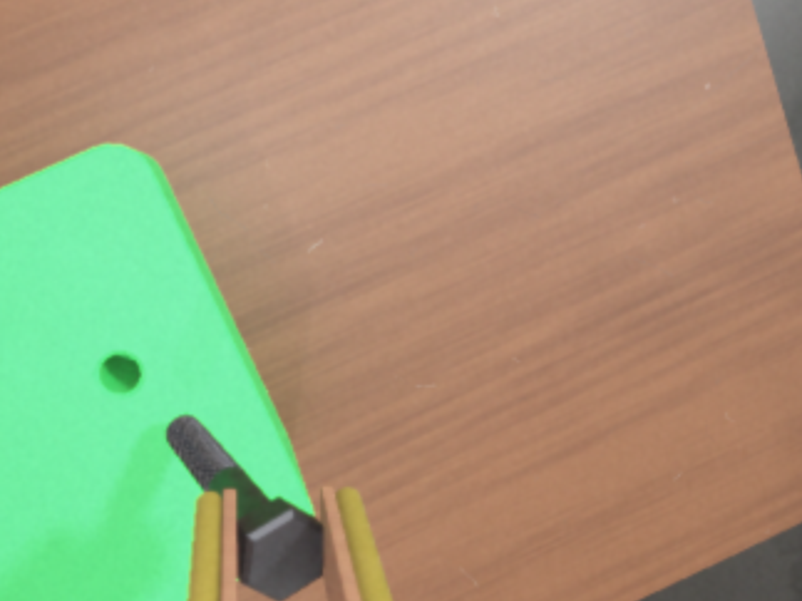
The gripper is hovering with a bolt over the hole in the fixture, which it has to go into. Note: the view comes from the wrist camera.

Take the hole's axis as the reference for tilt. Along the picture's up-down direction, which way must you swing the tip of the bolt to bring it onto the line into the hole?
Downward
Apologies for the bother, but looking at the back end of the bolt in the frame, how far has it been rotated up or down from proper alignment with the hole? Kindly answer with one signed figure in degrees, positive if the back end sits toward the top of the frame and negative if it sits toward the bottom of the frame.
-3.3°
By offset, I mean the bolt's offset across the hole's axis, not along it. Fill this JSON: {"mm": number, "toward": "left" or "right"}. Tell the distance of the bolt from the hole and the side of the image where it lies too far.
{"mm": 13.0, "toward": "right"}
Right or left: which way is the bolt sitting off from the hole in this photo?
right
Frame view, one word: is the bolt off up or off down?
down
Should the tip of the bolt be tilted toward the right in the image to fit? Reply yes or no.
yes
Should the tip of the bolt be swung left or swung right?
It should be swung right.
